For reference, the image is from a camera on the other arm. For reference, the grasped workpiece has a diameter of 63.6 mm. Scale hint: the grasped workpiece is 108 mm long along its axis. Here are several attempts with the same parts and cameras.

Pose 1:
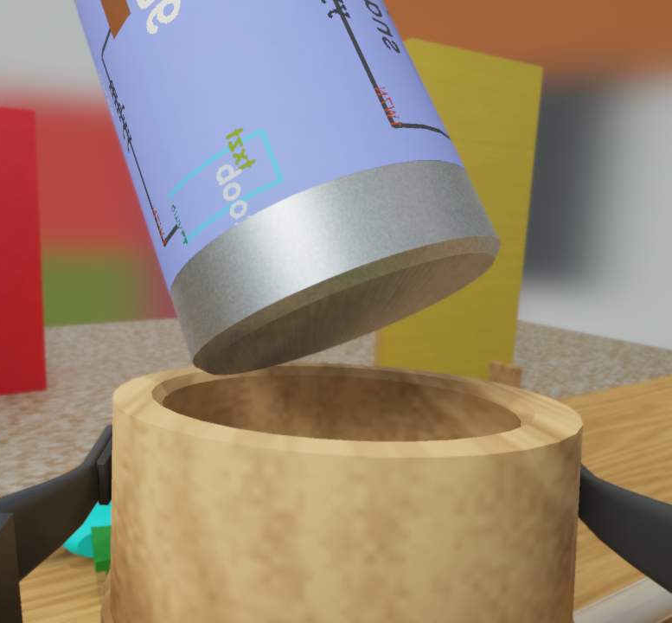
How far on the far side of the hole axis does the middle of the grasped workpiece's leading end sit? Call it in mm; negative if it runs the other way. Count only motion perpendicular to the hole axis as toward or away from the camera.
4.0
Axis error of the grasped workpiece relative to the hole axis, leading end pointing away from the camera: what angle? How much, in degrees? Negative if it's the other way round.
-13
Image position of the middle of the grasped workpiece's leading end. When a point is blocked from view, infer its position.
(347, 322)
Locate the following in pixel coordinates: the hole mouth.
(334, 391)
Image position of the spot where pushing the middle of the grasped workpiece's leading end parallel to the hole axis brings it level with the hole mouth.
(344, 388)

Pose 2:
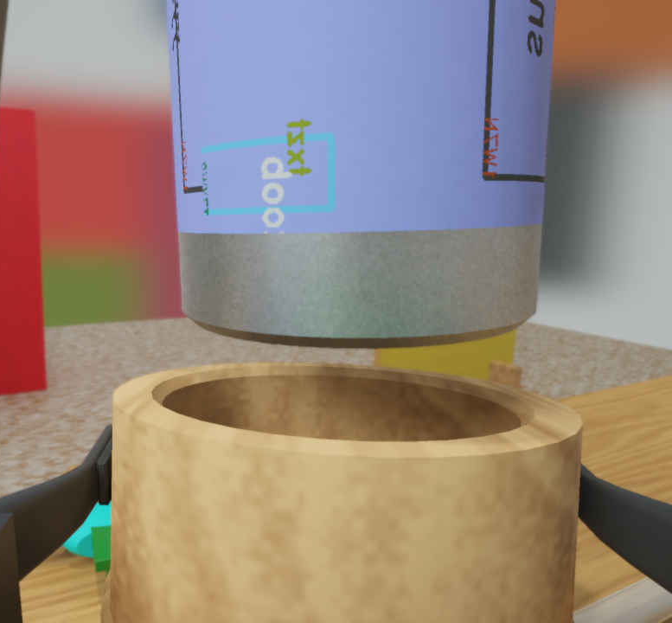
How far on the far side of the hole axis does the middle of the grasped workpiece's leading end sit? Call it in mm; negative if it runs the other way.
-1.4
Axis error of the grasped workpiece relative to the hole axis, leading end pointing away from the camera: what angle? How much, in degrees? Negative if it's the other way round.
8
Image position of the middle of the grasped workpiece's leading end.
(350, 311)
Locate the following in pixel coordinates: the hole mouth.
(334, 391)
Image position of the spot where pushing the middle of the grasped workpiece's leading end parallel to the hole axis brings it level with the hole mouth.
(347, 393)

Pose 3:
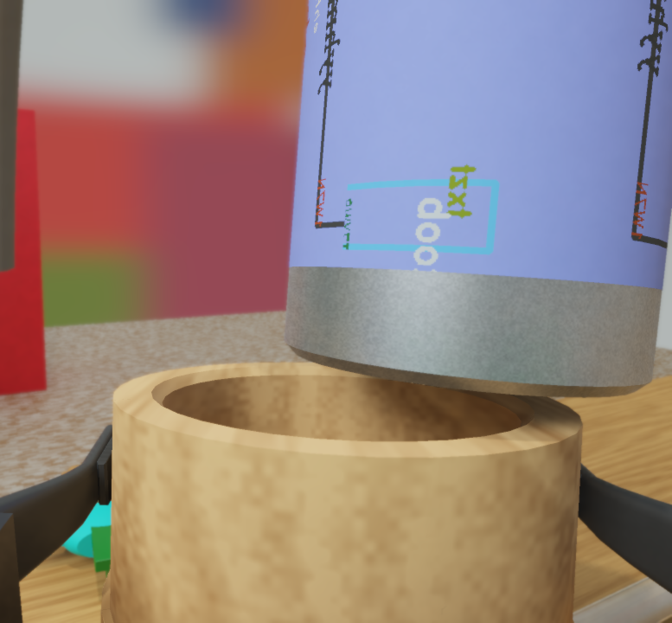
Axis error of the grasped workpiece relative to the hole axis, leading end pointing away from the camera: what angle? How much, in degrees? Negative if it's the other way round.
0
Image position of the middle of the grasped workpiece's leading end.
(448, 363)
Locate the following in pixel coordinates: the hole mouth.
(334, 391)
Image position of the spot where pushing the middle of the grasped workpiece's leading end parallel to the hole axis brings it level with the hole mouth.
(447, 396)

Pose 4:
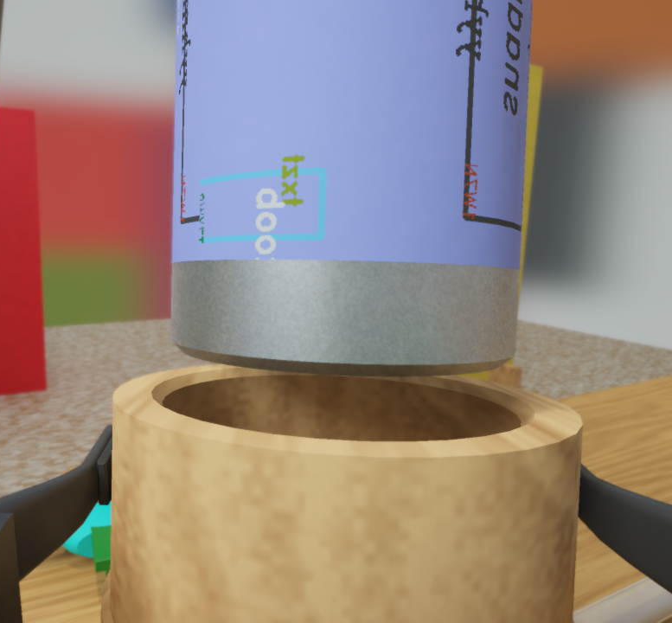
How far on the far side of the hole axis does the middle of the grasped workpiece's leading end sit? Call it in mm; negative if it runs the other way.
0.0
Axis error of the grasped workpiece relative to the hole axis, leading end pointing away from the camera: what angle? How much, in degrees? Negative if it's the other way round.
0
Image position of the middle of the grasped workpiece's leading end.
(335, 351)
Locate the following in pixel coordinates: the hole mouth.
(334, 391)
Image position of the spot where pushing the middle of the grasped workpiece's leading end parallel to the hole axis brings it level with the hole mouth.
(334, 391)

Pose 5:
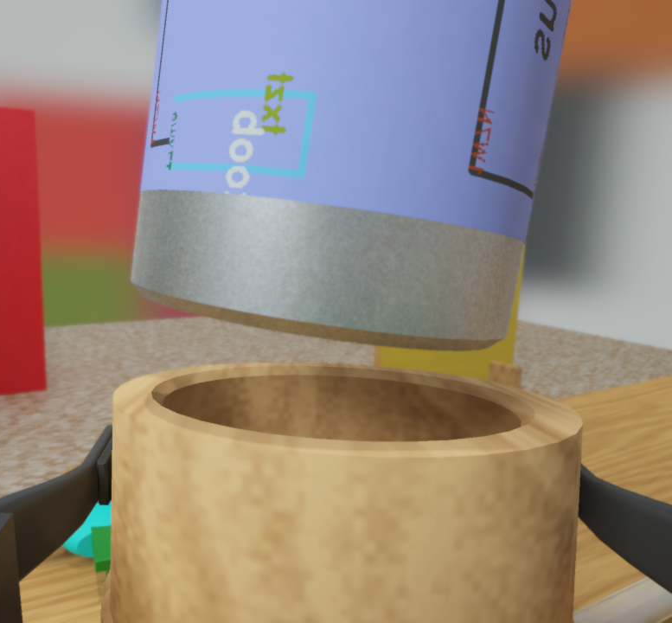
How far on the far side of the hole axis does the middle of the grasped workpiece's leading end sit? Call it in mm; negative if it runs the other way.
-9.9
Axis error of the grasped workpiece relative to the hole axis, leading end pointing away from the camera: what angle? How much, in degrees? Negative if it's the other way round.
3
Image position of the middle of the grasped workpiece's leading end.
(311, 312)
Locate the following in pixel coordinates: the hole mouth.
(334, 391)
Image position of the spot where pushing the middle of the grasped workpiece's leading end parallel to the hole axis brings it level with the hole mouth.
(308, 400)

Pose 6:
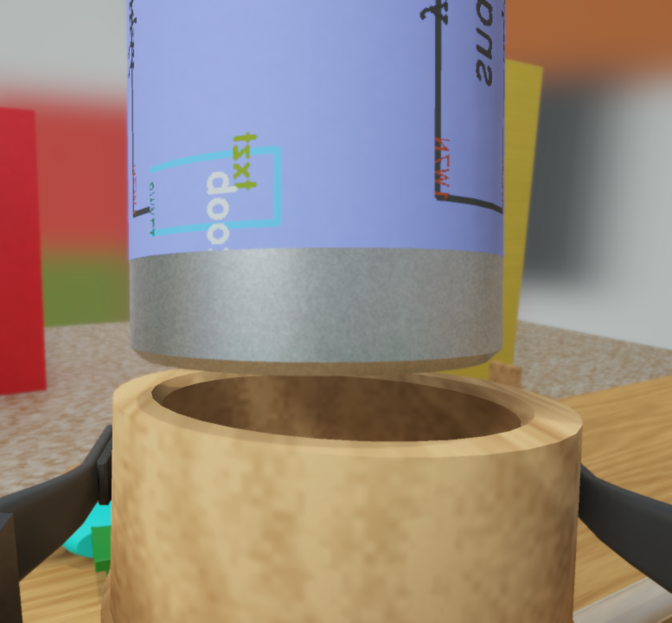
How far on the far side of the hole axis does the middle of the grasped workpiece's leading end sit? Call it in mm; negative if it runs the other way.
-8.5
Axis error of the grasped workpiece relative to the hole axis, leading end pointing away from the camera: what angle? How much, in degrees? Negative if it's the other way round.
-1
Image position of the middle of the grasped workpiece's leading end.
(310, 352)
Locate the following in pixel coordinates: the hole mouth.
(334, 391)
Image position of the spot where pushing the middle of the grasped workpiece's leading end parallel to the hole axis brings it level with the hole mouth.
(308, 399)

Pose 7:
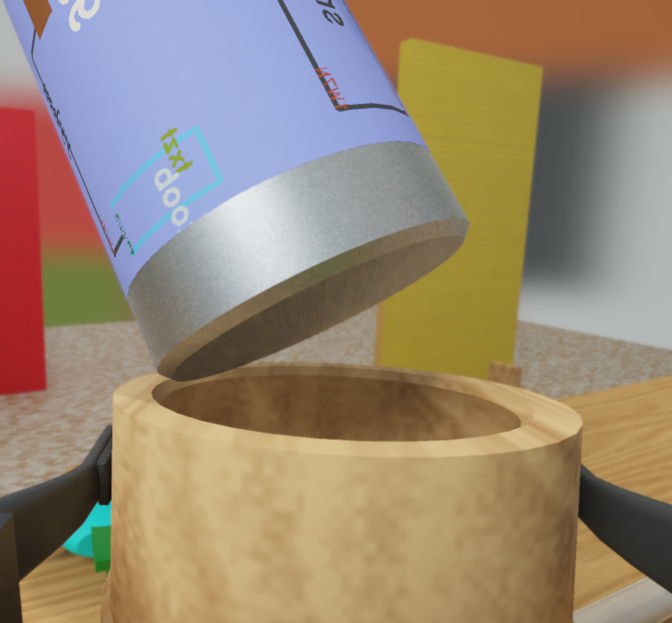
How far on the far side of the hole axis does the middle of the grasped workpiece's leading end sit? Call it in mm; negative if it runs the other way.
-1.7
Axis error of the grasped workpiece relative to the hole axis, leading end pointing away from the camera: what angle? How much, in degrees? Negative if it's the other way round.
-11
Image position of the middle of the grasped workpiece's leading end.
(316, 315)
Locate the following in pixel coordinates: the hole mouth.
(334, 391)
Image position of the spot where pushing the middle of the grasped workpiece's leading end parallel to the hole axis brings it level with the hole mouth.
(314, 392)
